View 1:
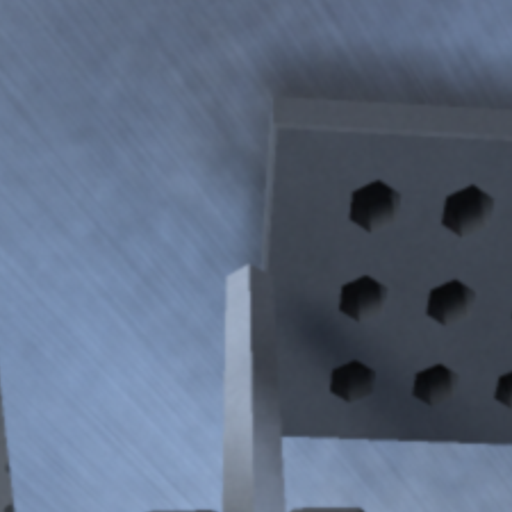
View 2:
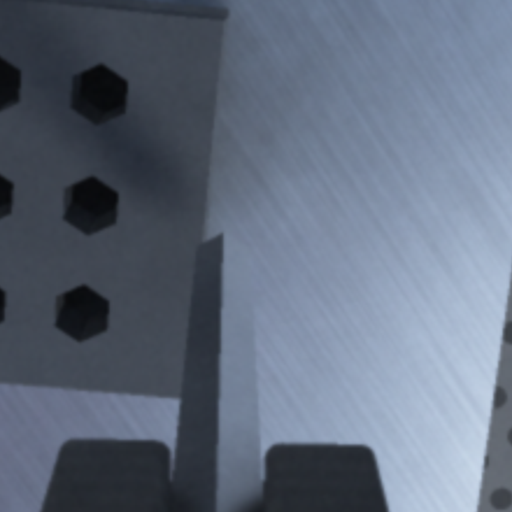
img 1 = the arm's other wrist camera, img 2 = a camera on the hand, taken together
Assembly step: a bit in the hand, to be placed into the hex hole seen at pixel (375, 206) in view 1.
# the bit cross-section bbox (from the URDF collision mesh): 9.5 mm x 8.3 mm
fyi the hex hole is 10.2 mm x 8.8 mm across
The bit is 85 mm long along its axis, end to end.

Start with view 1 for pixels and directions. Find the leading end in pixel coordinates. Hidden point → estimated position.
[249, 287]
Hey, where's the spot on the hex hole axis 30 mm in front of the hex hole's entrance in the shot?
[394, 282]
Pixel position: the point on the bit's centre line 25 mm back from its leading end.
[251, 356]
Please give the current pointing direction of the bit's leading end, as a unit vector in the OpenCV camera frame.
[-0.02, -0.63, 0.78]
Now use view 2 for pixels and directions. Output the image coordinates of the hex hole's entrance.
[81, 313]
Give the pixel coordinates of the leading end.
[222, 260]
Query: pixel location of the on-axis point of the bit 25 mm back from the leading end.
[221, 319]
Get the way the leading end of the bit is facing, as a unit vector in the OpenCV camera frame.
[-0.02, -0.16, 0.99]
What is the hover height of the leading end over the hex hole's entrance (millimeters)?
6.9 mm
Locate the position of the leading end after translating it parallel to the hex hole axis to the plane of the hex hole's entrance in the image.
[223, 247]
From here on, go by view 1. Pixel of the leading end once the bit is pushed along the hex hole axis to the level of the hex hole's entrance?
[249, 270]
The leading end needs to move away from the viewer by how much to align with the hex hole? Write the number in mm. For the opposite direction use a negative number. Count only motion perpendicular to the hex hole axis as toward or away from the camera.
-8.6
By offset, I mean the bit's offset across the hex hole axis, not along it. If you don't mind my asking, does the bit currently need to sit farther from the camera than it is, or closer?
closer
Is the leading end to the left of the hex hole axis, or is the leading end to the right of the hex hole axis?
left
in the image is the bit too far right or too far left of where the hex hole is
too far left
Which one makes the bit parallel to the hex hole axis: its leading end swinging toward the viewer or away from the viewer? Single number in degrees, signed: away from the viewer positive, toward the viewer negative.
0
